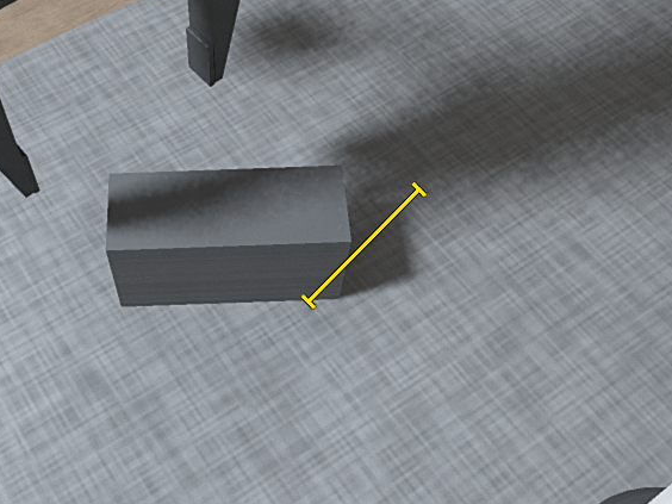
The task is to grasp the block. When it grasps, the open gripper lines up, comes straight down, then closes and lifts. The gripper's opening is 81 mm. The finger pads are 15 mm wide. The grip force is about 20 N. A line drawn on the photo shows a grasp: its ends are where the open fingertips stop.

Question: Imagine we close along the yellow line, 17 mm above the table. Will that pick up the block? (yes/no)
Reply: no
